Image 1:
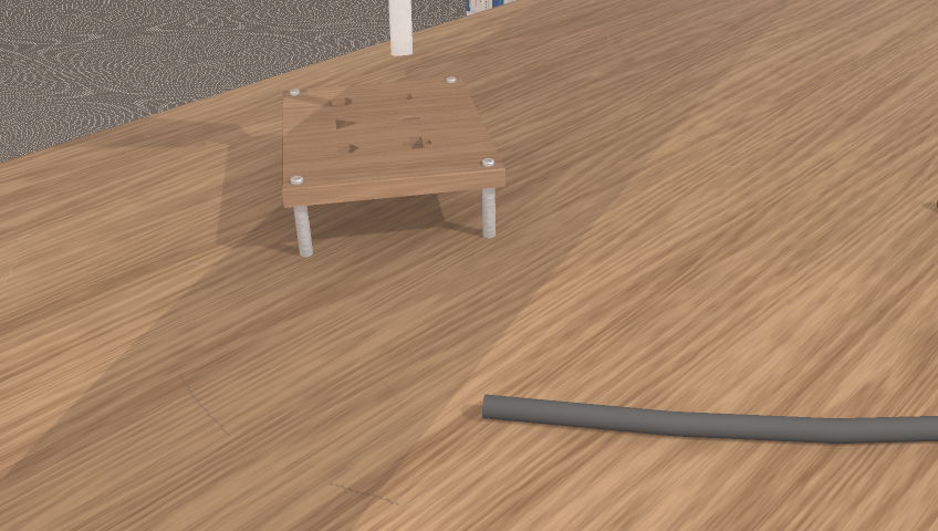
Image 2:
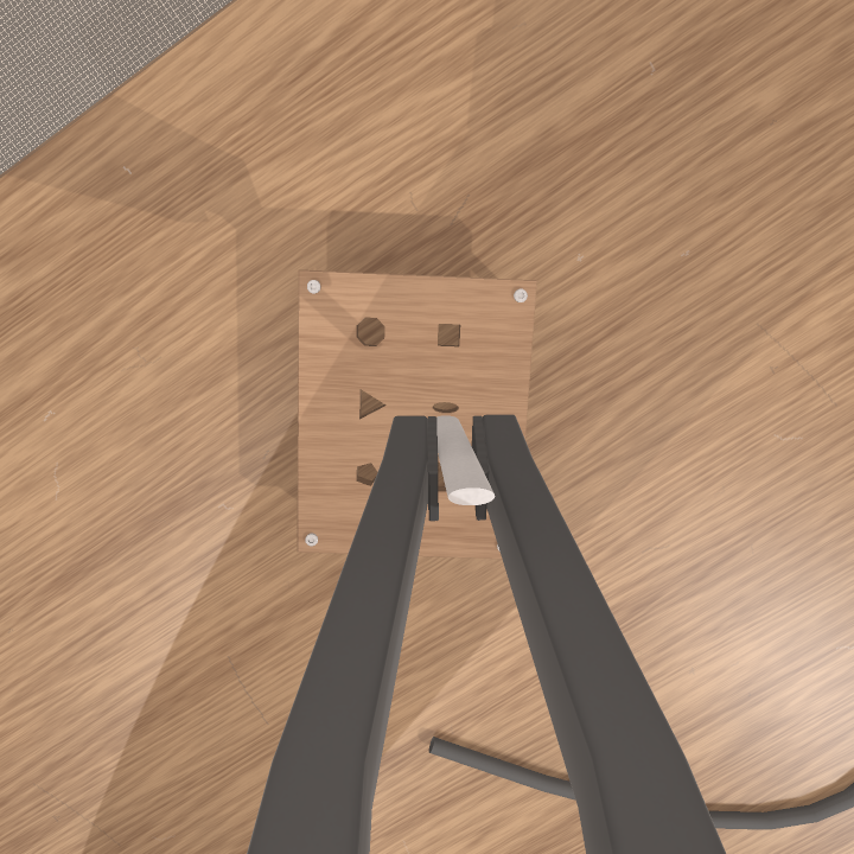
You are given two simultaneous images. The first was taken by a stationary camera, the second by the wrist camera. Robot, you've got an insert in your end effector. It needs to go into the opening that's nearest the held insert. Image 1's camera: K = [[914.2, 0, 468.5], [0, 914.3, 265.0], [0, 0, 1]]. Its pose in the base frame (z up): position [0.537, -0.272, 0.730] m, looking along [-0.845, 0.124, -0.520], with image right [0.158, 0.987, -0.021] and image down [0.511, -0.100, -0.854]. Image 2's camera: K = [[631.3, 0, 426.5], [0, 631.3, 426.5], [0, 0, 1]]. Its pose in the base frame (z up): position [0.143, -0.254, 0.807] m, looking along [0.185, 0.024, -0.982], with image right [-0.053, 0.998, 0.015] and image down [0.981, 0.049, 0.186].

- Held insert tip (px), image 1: [402, 54]
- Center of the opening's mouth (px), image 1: [409, 118]
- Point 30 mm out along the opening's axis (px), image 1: [405, 48]
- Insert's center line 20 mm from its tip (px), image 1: [399, 4]
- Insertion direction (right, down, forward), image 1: [0.02, 0.85, 0.52]
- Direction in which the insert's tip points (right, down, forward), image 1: [0.00, 0.86, 0.52]
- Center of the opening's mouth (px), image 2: [445, 407]
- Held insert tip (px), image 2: [444, 421]
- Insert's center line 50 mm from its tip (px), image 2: [458, 458]
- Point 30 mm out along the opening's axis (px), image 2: [449, 422]
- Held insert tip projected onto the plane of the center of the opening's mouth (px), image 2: [441, 407]
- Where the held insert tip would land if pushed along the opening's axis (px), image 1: [405, 118]
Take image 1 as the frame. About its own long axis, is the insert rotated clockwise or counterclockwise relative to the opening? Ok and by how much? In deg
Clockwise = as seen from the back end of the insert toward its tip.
Counterclockwise, 3°
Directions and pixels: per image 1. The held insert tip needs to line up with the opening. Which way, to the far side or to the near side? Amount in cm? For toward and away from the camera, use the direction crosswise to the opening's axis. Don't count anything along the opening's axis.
0.0 cm
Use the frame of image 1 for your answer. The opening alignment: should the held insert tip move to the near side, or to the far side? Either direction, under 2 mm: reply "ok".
ok
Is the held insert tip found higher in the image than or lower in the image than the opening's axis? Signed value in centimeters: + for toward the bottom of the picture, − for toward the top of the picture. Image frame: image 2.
0.0
